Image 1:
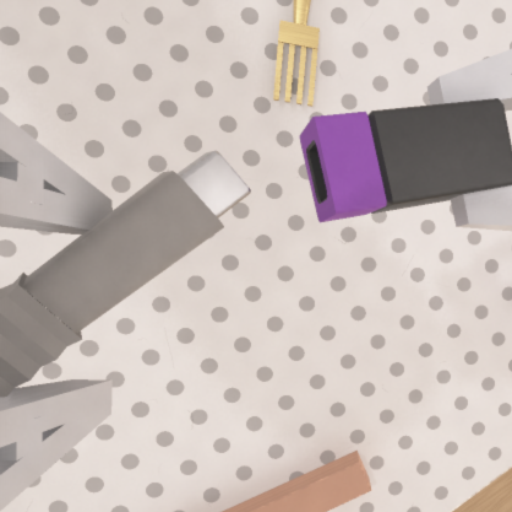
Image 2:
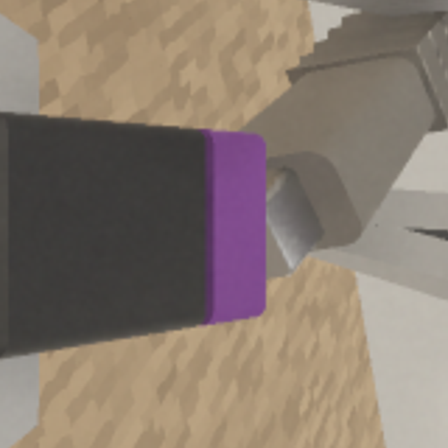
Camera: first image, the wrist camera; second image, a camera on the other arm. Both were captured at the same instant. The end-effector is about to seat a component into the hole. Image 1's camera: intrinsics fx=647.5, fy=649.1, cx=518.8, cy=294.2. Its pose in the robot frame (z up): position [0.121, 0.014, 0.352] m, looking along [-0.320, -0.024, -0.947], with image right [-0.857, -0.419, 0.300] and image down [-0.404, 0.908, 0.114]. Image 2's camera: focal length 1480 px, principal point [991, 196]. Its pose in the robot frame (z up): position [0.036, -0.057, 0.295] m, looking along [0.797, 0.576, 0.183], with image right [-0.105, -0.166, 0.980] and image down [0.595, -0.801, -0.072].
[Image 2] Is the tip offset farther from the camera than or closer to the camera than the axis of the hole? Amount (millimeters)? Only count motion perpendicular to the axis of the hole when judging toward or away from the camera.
Farther, 1.1 mm
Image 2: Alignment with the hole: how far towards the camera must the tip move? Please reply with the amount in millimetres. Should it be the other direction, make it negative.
1.1
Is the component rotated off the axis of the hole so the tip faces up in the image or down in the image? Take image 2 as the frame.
Down
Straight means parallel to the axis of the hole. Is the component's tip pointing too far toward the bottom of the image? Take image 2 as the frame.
Yes
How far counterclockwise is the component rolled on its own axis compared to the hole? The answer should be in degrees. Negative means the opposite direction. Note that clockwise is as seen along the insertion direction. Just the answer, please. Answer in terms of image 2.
-11
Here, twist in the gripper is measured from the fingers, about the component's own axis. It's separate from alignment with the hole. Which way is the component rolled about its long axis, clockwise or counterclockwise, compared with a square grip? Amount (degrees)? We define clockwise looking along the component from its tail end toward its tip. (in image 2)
Clockwise, 10°
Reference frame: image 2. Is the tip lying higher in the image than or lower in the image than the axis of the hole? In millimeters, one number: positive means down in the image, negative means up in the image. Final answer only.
1.8
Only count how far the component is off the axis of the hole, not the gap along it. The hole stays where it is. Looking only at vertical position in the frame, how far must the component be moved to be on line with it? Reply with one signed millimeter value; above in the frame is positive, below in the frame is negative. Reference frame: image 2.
+1.8 mm
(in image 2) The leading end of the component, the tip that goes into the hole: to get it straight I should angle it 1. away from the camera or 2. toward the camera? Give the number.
2
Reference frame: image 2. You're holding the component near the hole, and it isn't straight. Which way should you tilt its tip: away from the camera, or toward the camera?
toward
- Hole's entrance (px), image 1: [316, 173]
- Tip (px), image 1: [229, 171]
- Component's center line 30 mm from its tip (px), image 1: [15, 331]
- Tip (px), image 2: [236, 246]
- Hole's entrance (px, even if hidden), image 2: [173, 225]
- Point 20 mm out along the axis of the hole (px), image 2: [308, 220]
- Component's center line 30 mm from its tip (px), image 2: [387, 79]
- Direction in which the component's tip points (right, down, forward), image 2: [-0.02, 0.49, -0.87]
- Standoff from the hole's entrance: 10.5 mm
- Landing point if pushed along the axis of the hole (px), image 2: [158, 252]
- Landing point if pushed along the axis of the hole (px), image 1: [312, 160]
